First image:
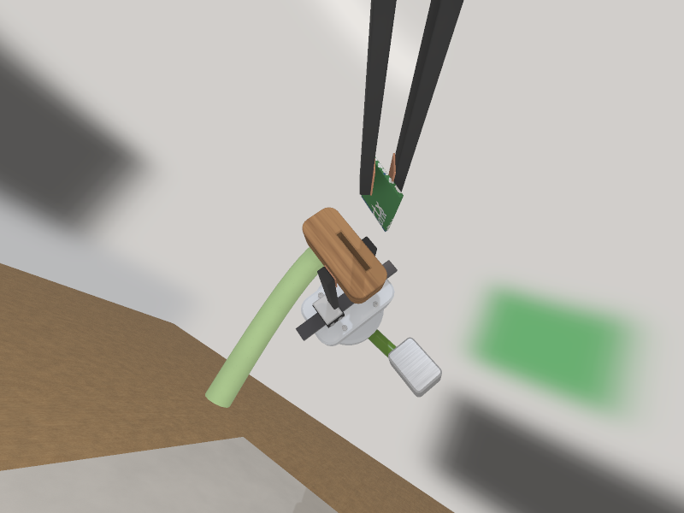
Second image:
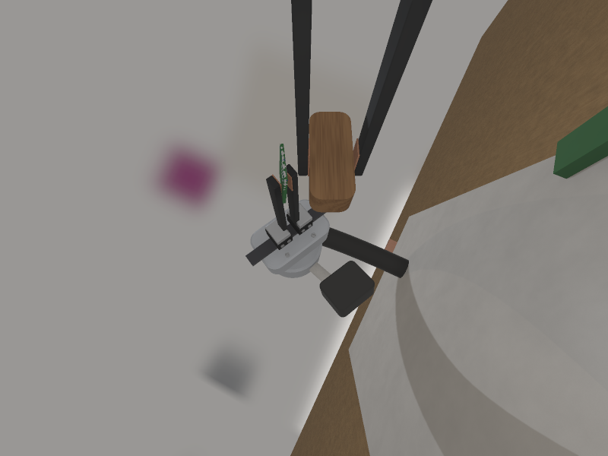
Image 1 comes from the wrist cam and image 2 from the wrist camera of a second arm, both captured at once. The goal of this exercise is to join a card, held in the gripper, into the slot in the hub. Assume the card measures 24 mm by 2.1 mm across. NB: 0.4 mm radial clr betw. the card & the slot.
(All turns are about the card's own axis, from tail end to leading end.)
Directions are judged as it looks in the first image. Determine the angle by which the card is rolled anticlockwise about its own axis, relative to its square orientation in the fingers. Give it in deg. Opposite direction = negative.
31

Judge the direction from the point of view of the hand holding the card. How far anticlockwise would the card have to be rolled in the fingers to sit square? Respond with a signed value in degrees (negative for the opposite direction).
-31

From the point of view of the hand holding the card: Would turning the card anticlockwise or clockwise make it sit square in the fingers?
clockwise

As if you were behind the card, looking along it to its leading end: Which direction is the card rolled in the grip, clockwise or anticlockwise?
anticlockwise
